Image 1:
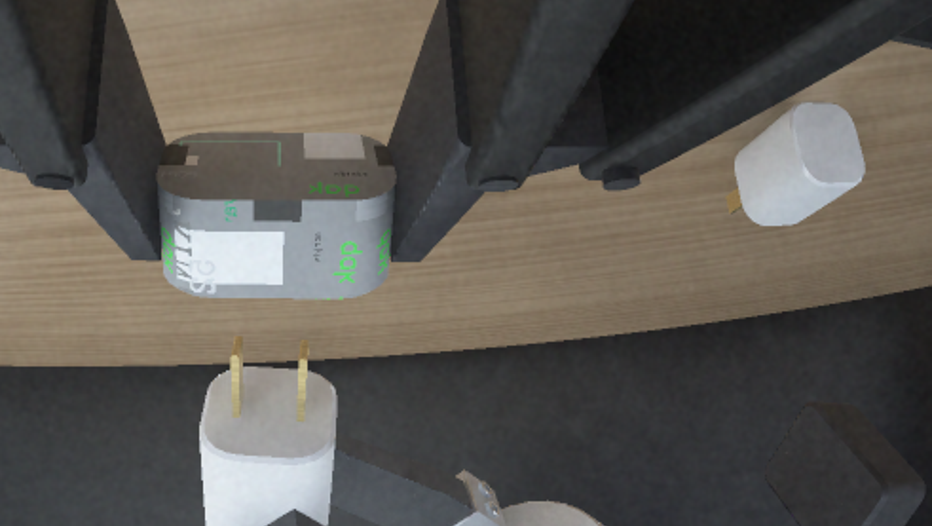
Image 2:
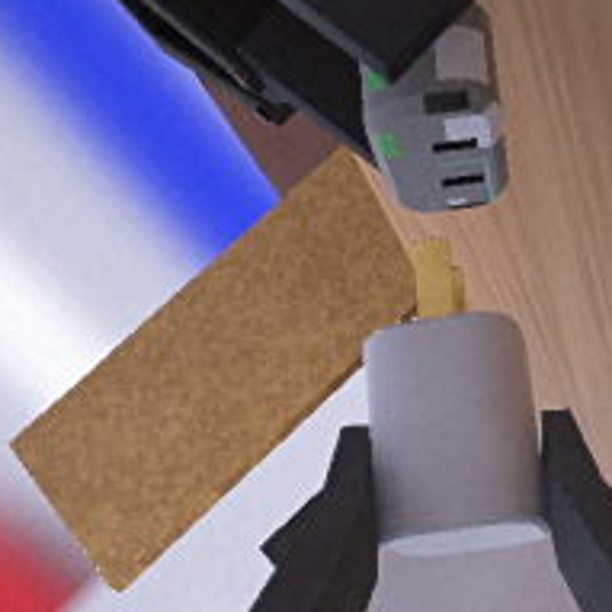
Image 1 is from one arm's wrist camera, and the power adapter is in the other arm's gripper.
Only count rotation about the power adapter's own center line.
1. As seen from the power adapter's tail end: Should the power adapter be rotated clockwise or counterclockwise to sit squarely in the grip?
clockwise
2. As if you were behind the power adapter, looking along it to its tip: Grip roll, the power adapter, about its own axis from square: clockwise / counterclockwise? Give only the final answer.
counterclockwise
